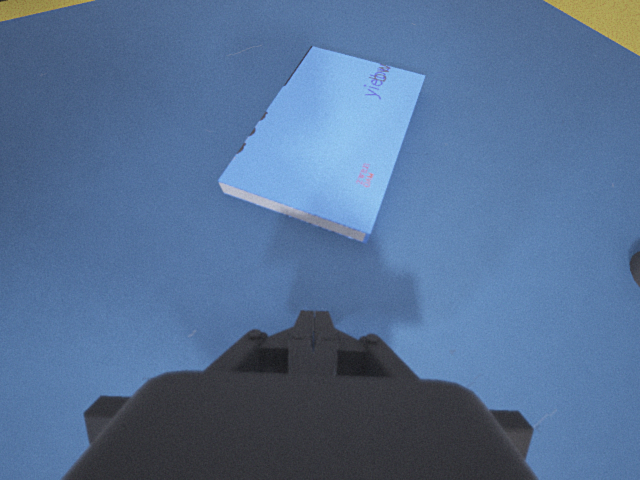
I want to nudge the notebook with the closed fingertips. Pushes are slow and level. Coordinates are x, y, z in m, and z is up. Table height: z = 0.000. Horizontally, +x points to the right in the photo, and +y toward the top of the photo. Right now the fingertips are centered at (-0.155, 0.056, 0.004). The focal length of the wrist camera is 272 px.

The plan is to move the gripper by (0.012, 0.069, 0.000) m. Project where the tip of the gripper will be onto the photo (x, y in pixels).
(337, 190)

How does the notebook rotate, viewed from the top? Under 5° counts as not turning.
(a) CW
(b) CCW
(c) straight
c
